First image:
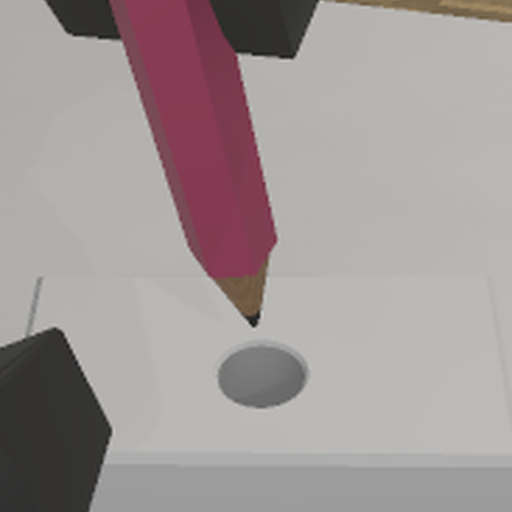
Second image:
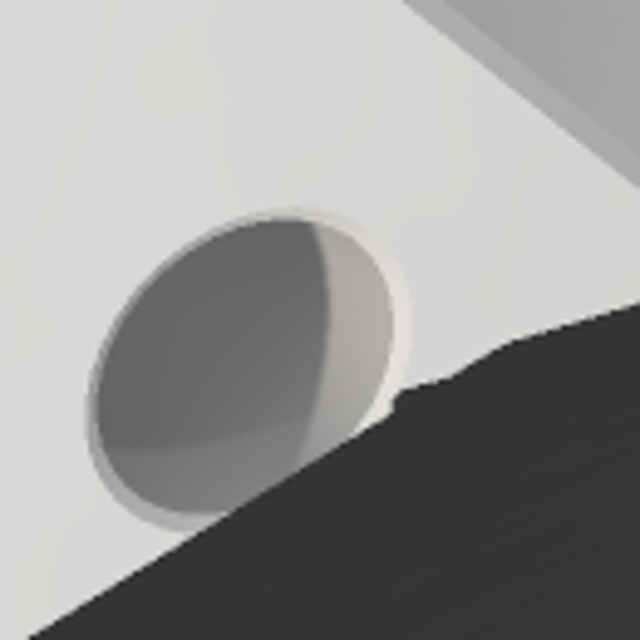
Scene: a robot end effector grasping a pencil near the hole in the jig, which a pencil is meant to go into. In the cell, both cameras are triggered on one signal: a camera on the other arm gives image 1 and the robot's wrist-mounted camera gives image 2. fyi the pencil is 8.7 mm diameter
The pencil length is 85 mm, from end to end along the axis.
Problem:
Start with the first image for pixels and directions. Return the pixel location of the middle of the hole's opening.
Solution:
(260, 373)

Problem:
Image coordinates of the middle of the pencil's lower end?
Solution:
(254, 323)

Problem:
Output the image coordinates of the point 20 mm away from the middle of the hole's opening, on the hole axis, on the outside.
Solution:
(258, 232)

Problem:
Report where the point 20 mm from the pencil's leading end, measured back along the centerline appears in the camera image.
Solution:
(223, 210)

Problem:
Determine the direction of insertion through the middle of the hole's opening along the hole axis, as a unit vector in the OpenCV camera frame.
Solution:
[0.04, 0.72, 0.69]

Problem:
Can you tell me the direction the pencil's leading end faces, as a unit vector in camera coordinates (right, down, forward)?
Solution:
[0.17, 0.51, 0.84]

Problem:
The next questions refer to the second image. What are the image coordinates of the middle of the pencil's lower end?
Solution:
(402, 403)

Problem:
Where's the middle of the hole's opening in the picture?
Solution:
(255, 368)

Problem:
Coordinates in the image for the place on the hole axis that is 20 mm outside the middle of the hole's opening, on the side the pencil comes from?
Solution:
(495, 546)

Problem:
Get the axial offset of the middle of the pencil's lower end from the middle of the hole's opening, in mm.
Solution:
9.1

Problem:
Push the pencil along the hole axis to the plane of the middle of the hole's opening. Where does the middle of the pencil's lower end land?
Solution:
(301, 334)

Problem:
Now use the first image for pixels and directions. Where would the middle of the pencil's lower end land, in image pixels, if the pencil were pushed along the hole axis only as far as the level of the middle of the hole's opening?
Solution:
(255, 383)

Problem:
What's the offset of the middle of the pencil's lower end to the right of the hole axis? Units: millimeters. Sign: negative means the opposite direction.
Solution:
-0.6

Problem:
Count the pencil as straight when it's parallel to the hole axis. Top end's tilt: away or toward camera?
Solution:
toward

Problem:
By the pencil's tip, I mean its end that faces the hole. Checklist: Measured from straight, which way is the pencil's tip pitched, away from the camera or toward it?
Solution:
The tip is pitched 15° away from the camera.

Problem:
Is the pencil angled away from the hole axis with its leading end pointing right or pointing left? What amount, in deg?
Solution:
7° right

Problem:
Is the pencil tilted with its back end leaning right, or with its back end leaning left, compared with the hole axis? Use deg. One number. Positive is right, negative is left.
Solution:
-7

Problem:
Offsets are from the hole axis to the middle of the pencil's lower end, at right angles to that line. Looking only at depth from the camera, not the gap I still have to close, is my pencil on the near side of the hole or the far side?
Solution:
It's on the near side.
